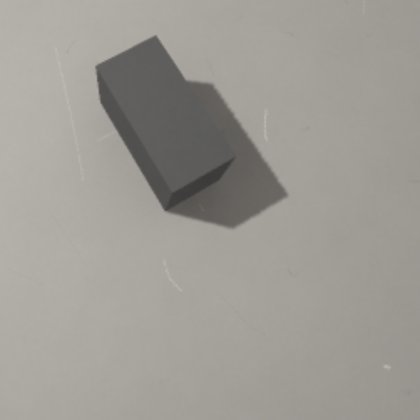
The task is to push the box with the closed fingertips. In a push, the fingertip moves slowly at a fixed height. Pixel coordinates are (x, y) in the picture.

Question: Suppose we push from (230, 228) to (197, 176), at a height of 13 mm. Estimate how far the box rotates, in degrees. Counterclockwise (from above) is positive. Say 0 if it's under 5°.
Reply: 0
